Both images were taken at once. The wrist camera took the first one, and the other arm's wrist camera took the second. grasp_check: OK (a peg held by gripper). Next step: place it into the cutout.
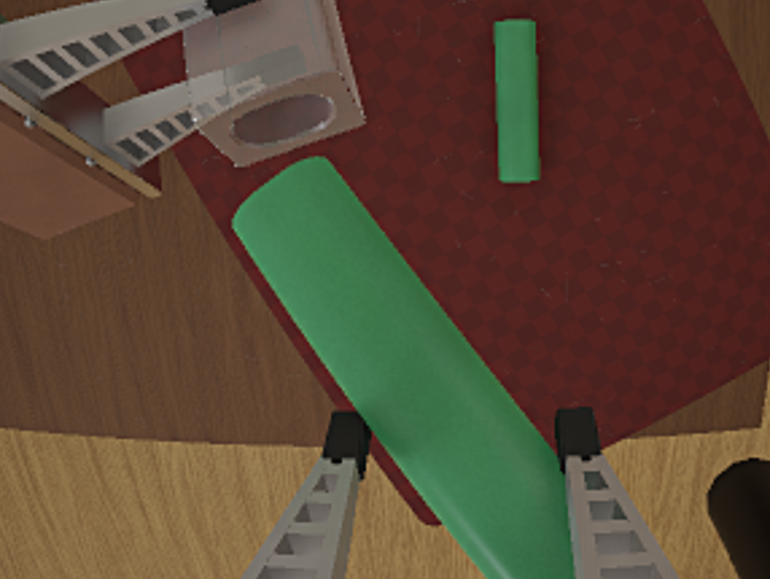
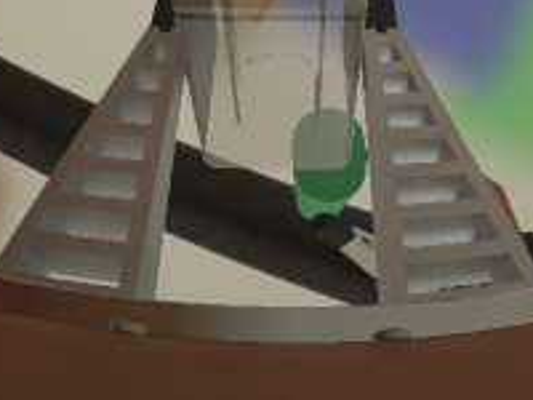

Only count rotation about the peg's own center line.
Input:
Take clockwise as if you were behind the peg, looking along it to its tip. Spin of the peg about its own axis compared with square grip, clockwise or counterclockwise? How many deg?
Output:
Counterclockwise, 1°
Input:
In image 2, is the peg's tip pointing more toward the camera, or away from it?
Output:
Toward
